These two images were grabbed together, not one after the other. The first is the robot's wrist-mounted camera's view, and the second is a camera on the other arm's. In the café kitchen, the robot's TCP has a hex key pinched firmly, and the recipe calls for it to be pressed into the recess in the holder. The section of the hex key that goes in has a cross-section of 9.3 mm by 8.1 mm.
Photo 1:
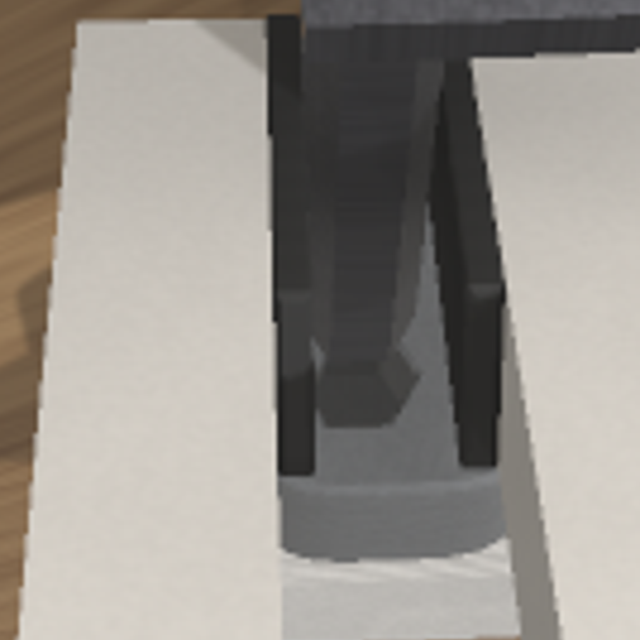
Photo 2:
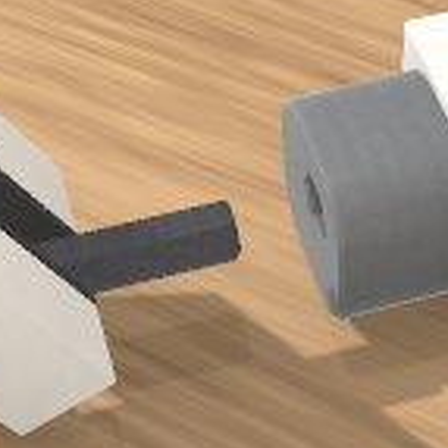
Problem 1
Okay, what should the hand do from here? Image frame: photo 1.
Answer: It's lined up and straight, so push it straight in.
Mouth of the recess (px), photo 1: x=355, y=374
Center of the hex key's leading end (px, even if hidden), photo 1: x=357, y=318
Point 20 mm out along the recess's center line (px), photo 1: x=360, y=280
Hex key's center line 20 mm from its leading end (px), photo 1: x=363, y=212
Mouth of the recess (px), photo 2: x=315, y=208
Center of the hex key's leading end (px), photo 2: x=234, y=229
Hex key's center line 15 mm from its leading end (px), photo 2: x=130, y=253
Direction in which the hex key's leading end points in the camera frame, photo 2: [0.97, -0.22, 0.11]
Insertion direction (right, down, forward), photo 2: [0.97, -0.23, 0.12]
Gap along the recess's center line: 12.0 mm
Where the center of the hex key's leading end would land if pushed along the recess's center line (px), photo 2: x=315, y=209
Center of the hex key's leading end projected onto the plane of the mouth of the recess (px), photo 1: x=354, y=373
